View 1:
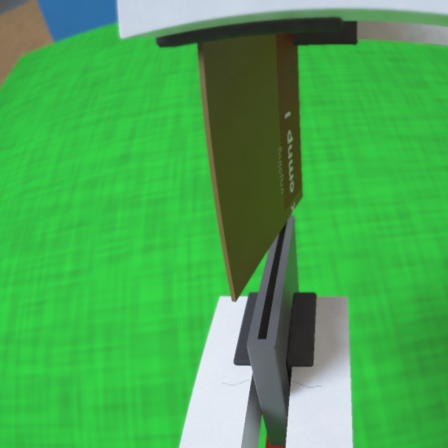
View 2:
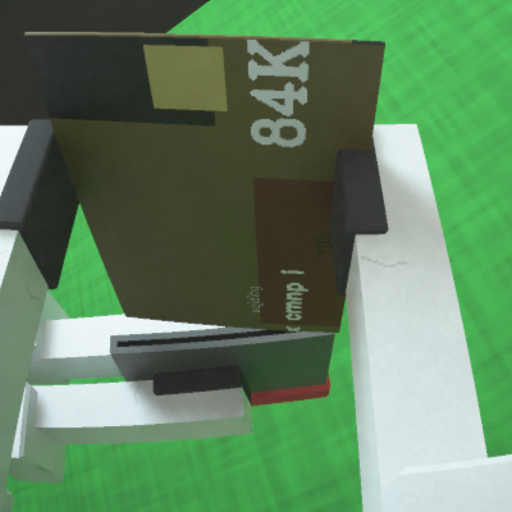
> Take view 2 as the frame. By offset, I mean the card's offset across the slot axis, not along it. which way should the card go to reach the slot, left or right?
left
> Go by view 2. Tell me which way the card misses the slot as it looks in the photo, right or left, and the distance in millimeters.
Right, 3 millimeters
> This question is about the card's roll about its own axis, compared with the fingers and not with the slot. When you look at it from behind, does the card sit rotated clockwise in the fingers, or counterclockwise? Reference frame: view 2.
clockwise
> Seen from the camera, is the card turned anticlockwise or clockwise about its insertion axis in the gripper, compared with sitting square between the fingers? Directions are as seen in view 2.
Clockwise
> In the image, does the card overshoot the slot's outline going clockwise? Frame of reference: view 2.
Yes.
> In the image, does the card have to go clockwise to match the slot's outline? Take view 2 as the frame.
No.
